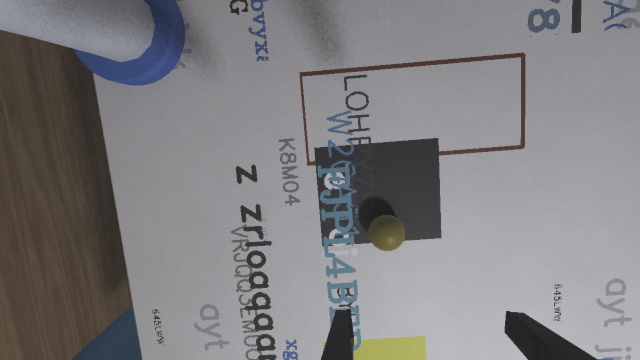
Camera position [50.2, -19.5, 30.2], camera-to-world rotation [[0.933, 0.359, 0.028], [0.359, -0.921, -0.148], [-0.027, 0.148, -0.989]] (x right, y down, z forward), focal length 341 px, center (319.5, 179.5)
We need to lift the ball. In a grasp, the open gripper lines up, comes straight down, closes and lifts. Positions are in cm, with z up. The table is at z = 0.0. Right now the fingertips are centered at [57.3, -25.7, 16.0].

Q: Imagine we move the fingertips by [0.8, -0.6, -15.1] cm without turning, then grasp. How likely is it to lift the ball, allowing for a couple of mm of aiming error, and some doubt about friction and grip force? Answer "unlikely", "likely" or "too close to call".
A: likely

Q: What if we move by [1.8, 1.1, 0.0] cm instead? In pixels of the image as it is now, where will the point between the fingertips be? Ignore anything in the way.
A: [475, 313]

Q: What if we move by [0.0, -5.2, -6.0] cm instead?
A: [367, 338]

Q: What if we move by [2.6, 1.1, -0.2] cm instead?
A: [489, 316]

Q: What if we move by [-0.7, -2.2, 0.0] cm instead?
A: [393, 356]

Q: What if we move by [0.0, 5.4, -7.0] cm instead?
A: [430, 183]

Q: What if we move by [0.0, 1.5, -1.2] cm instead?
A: [432, 279]

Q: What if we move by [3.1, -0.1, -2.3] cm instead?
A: [469, 317]

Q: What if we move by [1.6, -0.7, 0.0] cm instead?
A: [453, 345]
